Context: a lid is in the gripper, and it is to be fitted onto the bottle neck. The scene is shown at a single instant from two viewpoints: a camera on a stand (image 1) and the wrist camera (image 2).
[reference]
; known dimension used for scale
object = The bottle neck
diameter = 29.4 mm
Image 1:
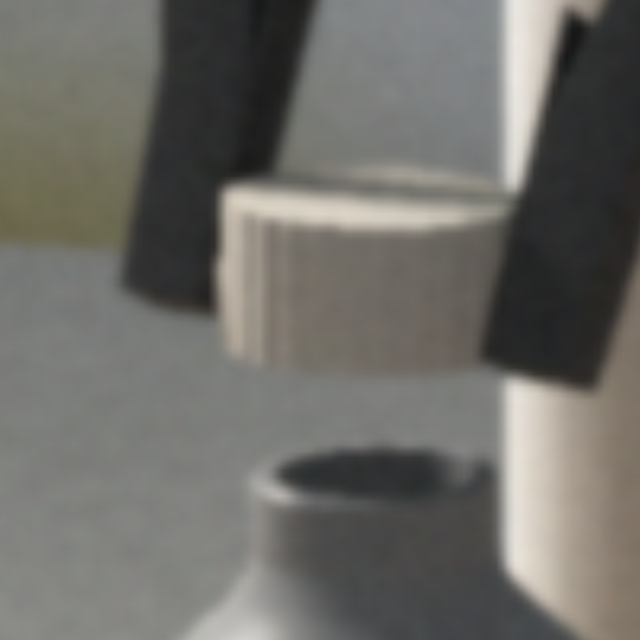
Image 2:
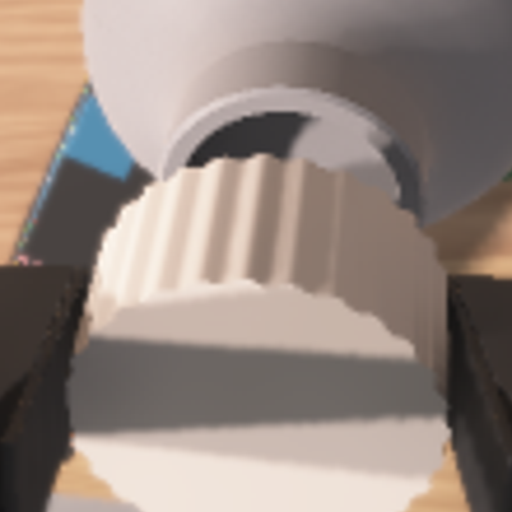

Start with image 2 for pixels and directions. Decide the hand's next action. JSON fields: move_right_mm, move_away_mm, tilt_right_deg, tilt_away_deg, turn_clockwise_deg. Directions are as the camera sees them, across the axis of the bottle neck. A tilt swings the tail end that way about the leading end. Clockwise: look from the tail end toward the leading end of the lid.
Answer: {"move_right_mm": 0.2, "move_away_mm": 0.3, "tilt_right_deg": -2, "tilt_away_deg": 1, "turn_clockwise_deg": 0}
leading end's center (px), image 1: (371, 343)
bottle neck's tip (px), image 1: (374, 471)
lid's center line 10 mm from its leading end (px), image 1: (373, 260)
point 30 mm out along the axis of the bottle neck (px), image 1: (369, 222)
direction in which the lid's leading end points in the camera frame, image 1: [-0.02, 0.99, 0.17]
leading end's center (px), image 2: (270, 297)
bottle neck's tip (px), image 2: (289, 203)
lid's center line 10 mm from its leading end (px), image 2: (261, 367)
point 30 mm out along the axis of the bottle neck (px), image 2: (252, 406)
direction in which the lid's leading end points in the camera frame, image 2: [0.13, -0.66, 0.74]
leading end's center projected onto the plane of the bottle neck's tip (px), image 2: (287, 200)
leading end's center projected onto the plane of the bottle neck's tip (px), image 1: (374, 470)
